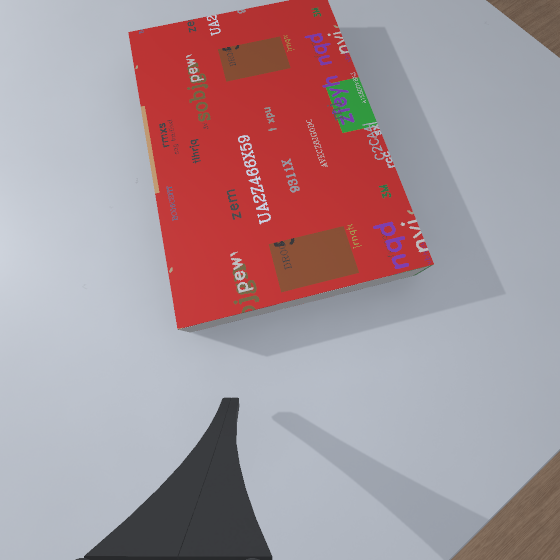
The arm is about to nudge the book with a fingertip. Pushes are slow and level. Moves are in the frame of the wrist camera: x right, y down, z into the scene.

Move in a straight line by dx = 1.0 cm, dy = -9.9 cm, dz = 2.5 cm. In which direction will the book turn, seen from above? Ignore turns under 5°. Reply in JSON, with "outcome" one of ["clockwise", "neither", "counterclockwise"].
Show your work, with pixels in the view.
The push goes from [231, 400] to [257, 195].
In the view, it goes mostly up.
The center of mass is at [264, 147].
The push's line passes through the center of mass.
Pushing up, through the center of mass, slides it with almost no turn.
Answer: {"outcome": "neither"}

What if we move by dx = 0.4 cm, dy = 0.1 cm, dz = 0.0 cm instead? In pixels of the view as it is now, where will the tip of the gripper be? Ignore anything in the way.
[240, 403]
